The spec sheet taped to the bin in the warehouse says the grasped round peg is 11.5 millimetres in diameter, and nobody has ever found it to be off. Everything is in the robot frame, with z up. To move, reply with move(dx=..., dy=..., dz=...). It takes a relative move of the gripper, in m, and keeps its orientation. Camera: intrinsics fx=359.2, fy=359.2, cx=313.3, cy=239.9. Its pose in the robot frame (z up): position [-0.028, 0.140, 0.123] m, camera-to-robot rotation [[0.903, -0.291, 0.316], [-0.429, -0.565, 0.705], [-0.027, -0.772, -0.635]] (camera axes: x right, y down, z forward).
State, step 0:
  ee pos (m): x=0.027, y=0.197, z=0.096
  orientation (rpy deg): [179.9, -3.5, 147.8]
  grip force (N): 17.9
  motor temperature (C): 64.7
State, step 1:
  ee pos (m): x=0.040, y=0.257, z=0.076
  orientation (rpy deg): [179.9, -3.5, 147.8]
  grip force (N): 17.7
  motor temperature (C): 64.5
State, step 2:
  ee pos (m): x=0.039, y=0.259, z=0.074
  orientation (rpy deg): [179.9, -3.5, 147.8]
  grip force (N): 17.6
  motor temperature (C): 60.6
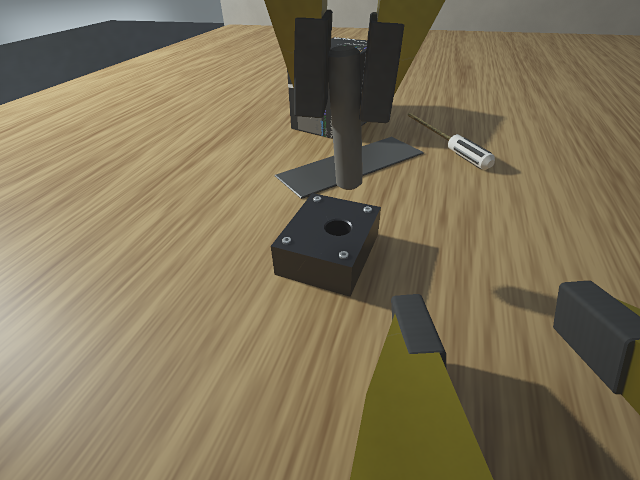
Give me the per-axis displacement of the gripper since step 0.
x=0.012, y=0.062, z=-0.022
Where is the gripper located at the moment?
x=0.039, y=0.259, z=0.074
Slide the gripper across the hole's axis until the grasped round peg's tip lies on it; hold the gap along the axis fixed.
move(dx=-0.005, dy=0.001, dz=0.000)
